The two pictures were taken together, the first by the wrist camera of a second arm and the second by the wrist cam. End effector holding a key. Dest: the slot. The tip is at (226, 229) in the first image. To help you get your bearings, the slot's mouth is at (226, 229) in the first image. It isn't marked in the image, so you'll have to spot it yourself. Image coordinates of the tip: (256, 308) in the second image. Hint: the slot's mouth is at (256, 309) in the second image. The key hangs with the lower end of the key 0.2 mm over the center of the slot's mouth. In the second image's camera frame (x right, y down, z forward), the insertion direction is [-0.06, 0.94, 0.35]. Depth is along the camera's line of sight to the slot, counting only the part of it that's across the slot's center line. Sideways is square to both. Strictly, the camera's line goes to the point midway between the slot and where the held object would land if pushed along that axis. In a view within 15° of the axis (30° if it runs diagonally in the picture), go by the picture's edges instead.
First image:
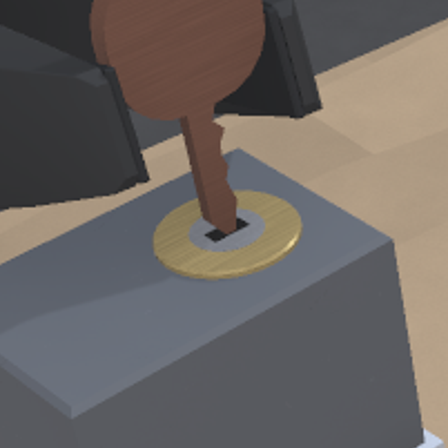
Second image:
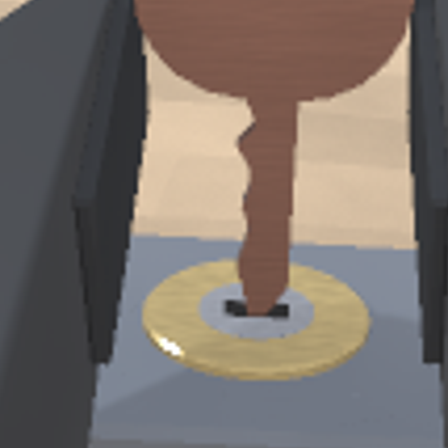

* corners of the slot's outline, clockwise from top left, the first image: (203, 235), (238, 217), (250, 224), (215, 242)
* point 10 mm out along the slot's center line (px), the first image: (215, 178)
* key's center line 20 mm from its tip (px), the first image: (202, 123)
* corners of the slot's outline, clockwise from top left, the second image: (224, 300), (289, 303), (289, 319), (223, 315)
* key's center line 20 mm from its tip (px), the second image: (266, 127)
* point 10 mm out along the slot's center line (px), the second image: (261, 221)
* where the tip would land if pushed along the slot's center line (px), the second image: (256, 309)
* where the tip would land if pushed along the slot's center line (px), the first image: (226, 229)
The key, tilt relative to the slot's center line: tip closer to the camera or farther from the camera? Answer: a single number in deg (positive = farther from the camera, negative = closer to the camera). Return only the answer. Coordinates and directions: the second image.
0.1
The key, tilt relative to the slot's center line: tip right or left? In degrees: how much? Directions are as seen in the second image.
0.0°
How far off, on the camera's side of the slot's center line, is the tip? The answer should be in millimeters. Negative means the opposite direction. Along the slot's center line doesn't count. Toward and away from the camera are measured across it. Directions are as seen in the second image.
0.0
